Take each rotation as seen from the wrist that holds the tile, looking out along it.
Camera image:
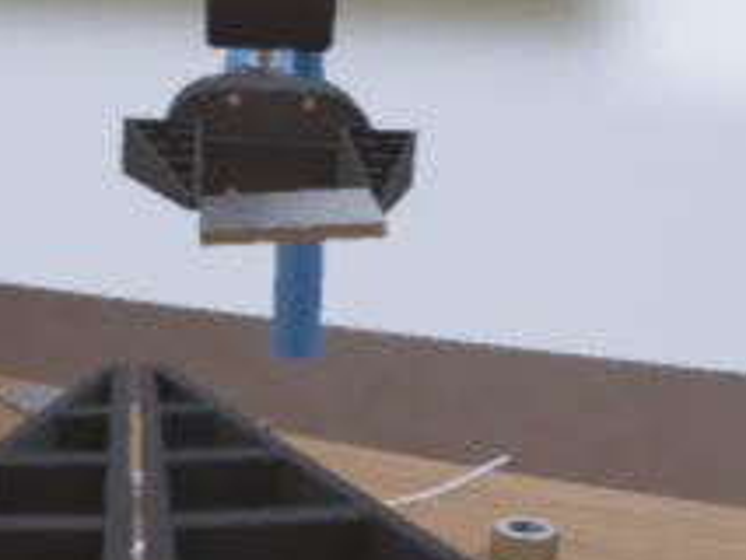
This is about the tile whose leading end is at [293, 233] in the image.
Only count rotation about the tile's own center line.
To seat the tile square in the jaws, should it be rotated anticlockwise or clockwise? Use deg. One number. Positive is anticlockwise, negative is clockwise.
+5.5
